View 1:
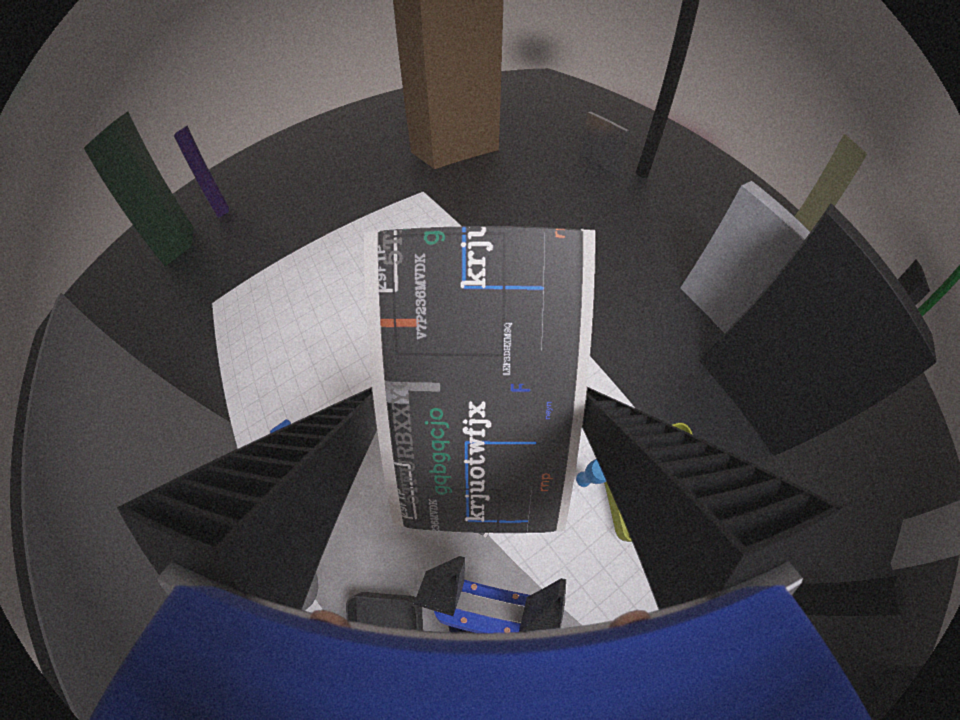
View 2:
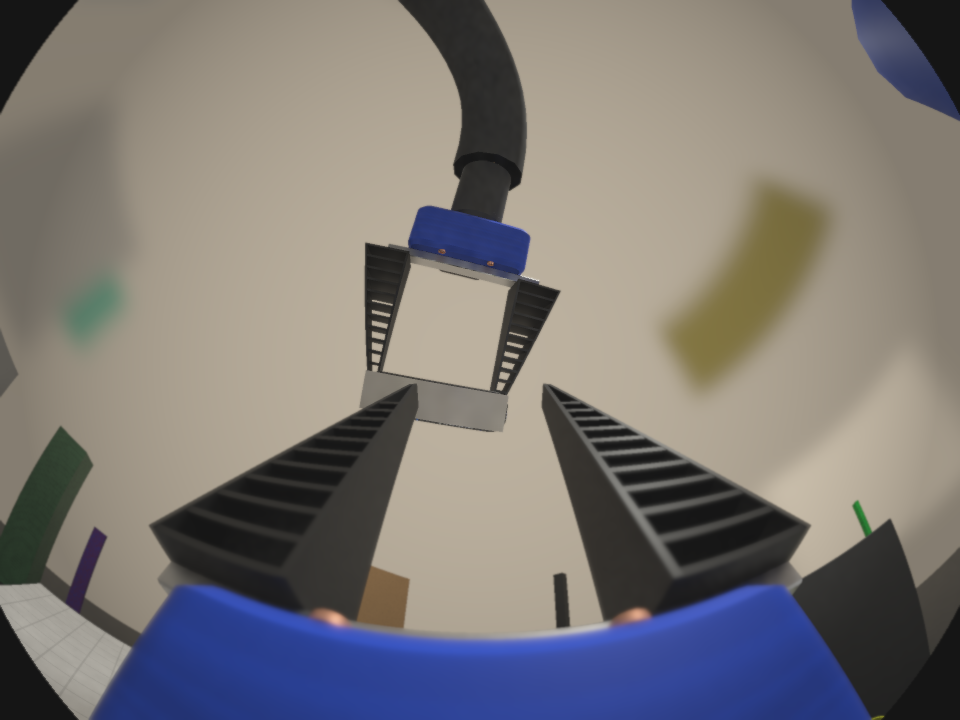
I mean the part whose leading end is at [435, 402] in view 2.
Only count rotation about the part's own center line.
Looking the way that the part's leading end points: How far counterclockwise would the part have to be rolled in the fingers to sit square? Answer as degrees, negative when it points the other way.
+2
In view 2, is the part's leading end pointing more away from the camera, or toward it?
Toward
